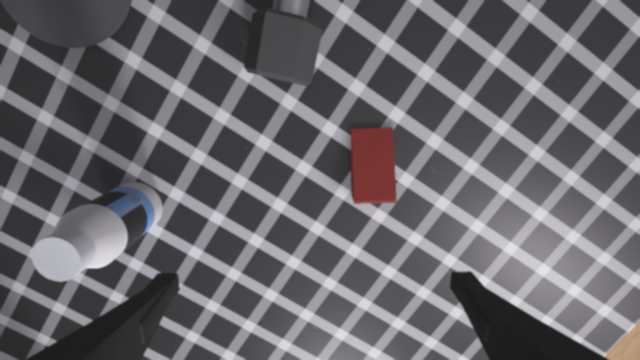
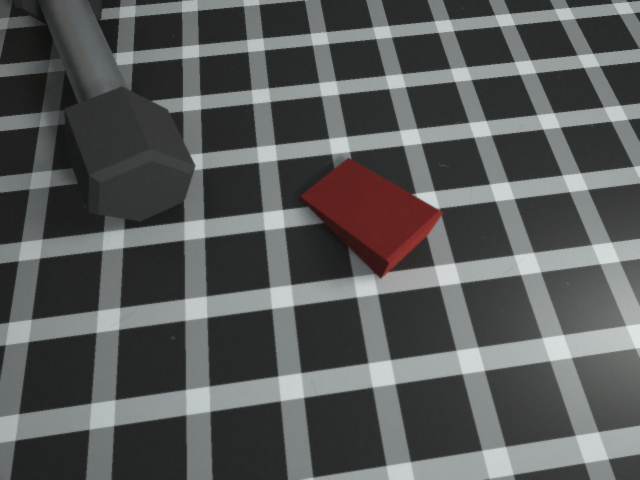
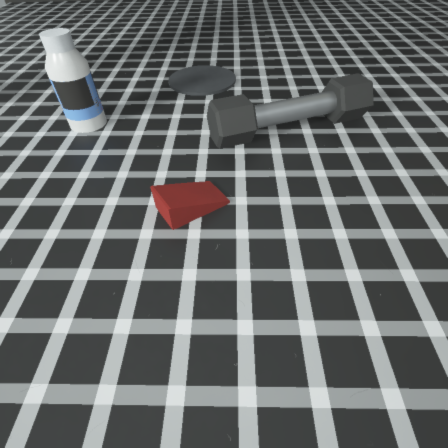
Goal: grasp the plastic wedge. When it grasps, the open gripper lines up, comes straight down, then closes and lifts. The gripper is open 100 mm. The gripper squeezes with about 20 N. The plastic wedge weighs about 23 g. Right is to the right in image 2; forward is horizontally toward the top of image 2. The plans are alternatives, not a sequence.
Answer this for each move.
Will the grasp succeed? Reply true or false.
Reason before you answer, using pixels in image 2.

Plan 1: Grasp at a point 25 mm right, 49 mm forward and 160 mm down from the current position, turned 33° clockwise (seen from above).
Open fingertips: [254, 199] and [460, 175]
Their height above the table: 10 mm
Way in: clear.
The fingers overlap it by 4 mm from their tips.
They meet a corner or a slope.
That's too steep for friction to hold.
Answer: false

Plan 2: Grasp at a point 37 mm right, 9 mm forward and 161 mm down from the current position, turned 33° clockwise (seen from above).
Open fingertips: [276, 281] and [496, 253]
Their height above the table: 8 mm
Way in: clear.
The fingers overlap it by 15 mm from their tips.
They meet a corner or a slope.
That's too steep for friction to hold.
Answer: false

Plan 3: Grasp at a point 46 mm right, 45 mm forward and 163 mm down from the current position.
Open fingertips: [323, 262] and [469, 141]
Their height above the table: 6 mm
Way in: clear.
The fingers overlap it by 11 mm from their tips.
Width at the pads: 32 mm
Once gripped, the pads press on it head-on.
Weight: about 23 g
Center of mass: [376, 219], 1 mm horizontally from the middle of where it's gripped
The pads can hold that.
Answer: true

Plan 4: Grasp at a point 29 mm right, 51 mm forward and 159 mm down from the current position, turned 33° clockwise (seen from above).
Open fingertips: [262, 195] and [467, 170]
Their height above the table: 10 mm
Way in: clear.
The fingers overlap it by 3 mm from their tips.
They meet a corner or a slope.
That's too steep for friction to hold.
Answer: false

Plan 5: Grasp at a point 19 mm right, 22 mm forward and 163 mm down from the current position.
Open fingertips: [260, 313] and [421, 180]
Their height above the table: 7 mm
Way in: clear.
The fingers overlap it by 10 mm from their tips.
Width at the pads: 33 mm
Once gripped, the pads press on it head-on.
Weight: about 23 g
Center of mass: [376, 219], 1 mm horizontally from the middle of where it's gripped
The pads can hold that.
Answer: true

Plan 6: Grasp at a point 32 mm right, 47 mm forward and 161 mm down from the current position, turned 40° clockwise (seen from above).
Open fingertips: [267, 193] and [476, 191]
Their height above the table: 9 mm
Way in: clear.
The fingers overlap it by 7 mm from their tips.
They meet a corner or a slope.
That's too steep for friction to hold.
Answer: false

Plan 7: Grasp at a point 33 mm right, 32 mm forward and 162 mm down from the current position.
Open fingertips: [293, 290] and [446, 161]
Their height above the table: 7 mm
Way in: clear.
The fingers overlap it by 10 mm from their tips.
Width at the pads: 32 mm
Once gripped, the pads press on it head-on.
Weight: about 23 g
Center of mass: [376, 219], 0 mm horizontally from the middle of where it's gripped
The pads can hold that.
Answer: true

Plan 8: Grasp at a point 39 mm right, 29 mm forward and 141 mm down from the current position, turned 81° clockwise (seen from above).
Open fingertips: [304, 143] and [501, 281]
Their height above the table: 28 mm
Way in: clear.
Between the pads: nothing. They close 5 mm short of it.
Answer: false
